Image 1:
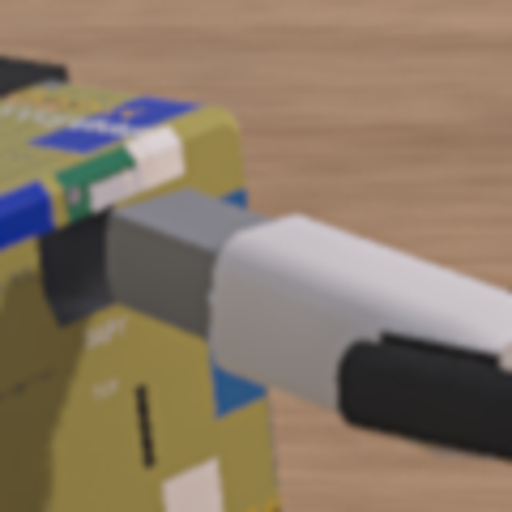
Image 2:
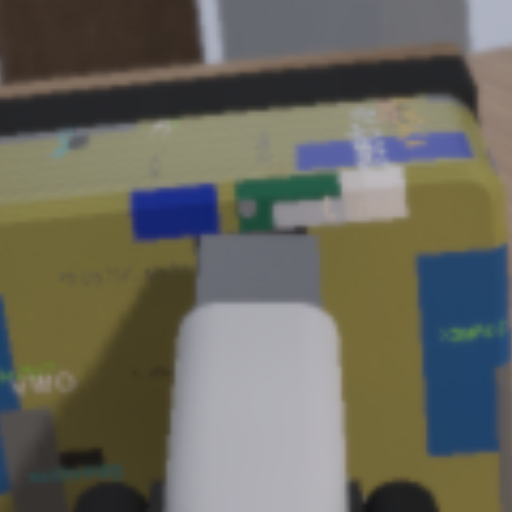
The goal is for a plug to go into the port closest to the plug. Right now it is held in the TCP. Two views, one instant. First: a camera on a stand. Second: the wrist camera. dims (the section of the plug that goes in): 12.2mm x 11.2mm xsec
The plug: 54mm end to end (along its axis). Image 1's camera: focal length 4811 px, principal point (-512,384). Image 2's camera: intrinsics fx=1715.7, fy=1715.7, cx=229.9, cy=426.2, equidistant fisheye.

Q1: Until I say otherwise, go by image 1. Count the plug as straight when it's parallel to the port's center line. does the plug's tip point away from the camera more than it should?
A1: no
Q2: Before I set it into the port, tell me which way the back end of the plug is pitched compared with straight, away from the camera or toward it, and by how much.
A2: Away from the camera by 2°
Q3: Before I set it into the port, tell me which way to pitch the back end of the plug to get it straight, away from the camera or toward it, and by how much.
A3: Toward the camera by 2°
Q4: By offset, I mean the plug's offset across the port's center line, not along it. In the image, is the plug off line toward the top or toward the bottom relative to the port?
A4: Toward the top
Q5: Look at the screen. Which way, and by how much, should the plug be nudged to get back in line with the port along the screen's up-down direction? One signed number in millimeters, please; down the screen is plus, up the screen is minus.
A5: +3.7 mm
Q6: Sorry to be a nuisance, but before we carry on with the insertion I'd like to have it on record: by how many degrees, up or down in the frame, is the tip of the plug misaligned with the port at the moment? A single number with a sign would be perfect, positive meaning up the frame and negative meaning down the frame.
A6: +8°
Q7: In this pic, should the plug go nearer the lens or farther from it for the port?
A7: Farther
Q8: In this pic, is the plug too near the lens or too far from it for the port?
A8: Too near
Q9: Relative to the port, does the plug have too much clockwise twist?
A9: Yes.
